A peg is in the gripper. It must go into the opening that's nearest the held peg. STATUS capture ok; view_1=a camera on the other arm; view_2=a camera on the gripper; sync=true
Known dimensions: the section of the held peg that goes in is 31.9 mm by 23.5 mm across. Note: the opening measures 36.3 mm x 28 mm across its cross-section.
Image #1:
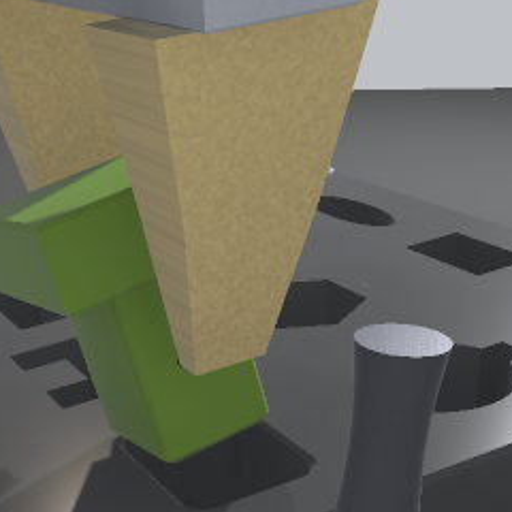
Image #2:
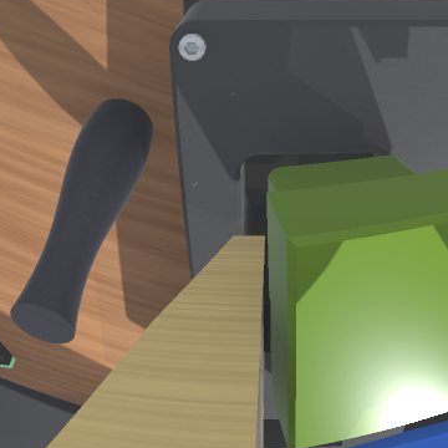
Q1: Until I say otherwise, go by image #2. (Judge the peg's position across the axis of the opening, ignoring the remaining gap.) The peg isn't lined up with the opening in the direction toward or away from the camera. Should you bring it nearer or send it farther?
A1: Farther

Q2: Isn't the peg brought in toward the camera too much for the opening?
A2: Yes

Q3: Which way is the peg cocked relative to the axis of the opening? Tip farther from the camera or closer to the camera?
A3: Farther

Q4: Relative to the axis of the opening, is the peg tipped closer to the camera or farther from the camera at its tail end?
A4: Closer

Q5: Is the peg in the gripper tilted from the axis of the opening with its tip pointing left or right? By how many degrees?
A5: Left, 12 deg

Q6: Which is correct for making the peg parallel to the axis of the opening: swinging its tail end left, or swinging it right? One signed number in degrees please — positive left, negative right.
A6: 12

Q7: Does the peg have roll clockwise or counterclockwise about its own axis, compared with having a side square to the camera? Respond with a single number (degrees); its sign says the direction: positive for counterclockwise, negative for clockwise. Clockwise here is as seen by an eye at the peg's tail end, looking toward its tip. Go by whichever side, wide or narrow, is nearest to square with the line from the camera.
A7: -32

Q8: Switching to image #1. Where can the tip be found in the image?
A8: (187, 424)

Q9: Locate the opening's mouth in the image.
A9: (212, 450)

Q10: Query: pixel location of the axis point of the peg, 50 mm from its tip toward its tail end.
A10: (108, 179)

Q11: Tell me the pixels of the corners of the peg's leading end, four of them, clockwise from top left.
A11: (114, 430), (199, 390), (267, 418), (173, 464)

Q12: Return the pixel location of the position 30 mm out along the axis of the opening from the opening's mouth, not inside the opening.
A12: (202, 311)

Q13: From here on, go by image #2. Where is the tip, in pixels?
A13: (334, 205)

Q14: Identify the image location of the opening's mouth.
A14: (314, 204)

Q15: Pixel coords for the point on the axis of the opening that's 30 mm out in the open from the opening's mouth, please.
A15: (326, 287)

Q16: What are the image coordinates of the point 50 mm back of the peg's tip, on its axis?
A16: (429, 336)

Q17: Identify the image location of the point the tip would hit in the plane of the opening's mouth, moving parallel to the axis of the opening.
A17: (331, 193)

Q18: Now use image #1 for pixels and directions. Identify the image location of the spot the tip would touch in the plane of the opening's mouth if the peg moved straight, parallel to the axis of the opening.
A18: (189, 447)

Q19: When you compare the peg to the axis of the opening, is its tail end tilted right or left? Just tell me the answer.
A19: Left

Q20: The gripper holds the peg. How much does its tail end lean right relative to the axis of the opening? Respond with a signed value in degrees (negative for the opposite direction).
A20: -12
